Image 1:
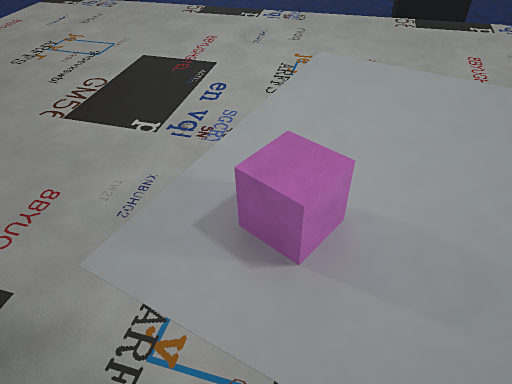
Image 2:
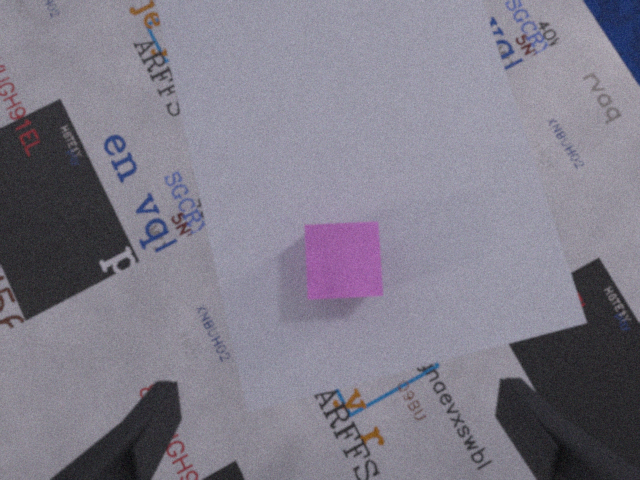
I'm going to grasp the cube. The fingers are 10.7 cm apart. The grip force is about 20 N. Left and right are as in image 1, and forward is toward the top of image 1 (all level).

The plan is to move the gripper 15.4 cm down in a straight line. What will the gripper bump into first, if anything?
Nothing
